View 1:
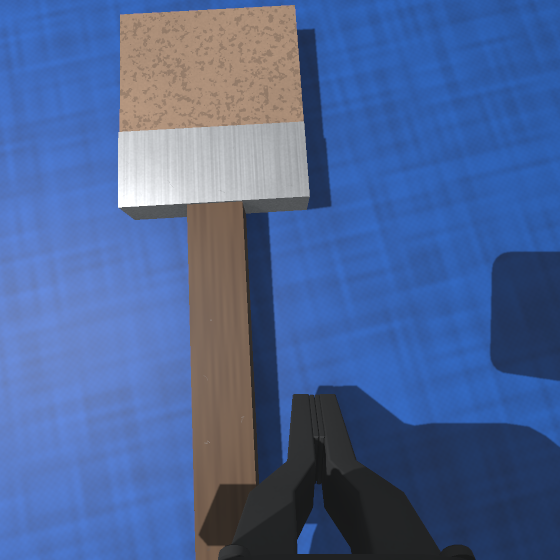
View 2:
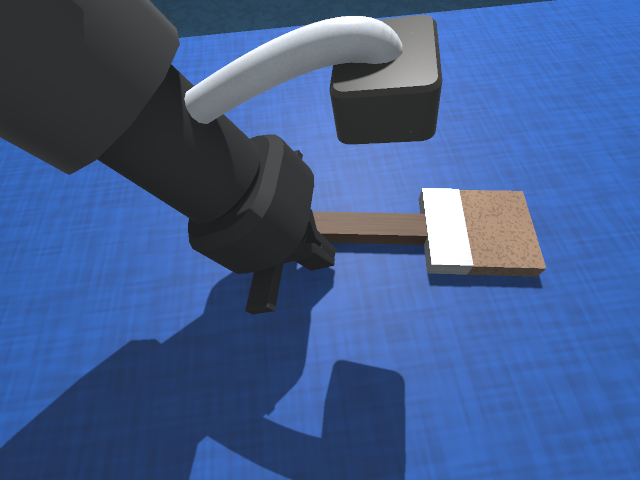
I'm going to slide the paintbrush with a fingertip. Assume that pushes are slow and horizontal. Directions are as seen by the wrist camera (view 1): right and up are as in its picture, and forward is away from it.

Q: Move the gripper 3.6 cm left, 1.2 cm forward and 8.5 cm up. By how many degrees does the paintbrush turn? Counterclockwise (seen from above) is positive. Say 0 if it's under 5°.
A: 0

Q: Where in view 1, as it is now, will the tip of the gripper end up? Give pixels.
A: (203, 154)

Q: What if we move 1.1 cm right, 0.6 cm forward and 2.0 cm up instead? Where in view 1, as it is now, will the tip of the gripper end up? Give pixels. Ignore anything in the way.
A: (344, 349)
